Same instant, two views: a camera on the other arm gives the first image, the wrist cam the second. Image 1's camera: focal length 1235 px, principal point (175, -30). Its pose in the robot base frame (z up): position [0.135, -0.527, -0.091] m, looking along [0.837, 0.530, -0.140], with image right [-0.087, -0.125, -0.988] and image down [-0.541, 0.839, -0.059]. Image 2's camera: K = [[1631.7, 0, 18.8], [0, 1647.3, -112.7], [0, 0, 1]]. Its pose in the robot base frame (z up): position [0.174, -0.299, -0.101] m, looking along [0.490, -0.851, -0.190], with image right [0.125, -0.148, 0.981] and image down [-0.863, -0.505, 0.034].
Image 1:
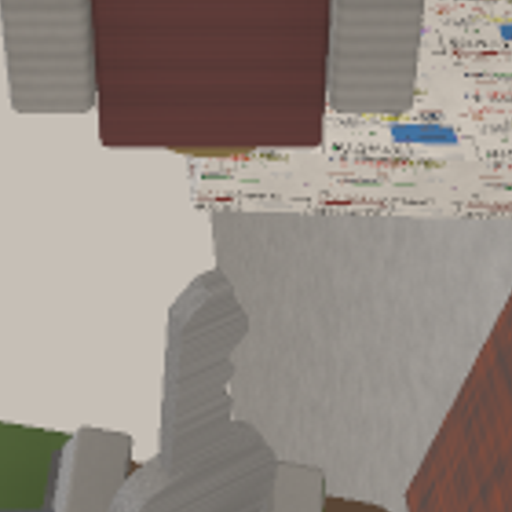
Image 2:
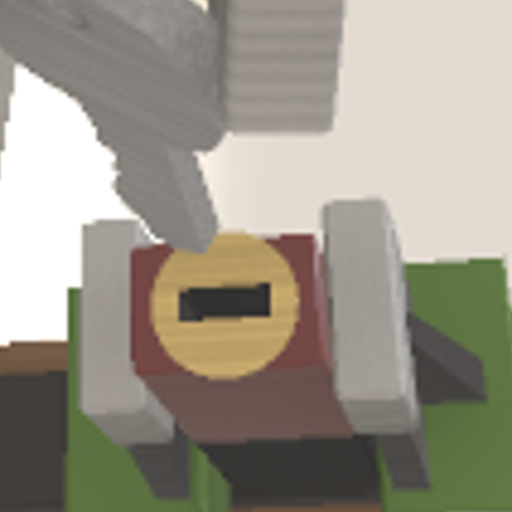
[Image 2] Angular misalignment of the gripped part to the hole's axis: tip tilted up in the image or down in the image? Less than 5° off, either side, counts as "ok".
ok
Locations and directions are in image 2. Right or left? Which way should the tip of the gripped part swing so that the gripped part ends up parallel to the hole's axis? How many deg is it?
Right, 4°
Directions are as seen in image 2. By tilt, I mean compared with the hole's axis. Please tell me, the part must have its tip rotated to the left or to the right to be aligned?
To the right.
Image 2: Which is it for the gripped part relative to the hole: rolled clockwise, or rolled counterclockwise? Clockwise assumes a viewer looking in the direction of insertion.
Clockwise
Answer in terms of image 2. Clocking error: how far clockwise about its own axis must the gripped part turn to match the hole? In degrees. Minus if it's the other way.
-32
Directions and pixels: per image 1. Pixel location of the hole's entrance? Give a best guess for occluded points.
(210, 102)
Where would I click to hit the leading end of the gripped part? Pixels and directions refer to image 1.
(214, 280)
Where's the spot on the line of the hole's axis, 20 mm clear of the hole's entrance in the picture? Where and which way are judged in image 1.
(211, 262)
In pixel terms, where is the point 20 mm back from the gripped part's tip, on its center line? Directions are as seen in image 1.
(201, 408)
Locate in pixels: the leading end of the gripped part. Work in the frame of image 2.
(173, 230)
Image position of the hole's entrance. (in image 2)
(224, 302)
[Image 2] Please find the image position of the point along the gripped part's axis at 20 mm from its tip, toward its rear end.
(136, 137)
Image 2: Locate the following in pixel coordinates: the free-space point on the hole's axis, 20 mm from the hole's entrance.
(182, 234)
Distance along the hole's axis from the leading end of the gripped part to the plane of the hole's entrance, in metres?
0.022 m
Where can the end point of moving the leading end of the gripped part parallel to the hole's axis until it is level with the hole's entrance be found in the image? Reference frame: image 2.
(220, 306)
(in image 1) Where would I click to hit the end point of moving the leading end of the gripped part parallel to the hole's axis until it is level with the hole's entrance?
(214, 104)
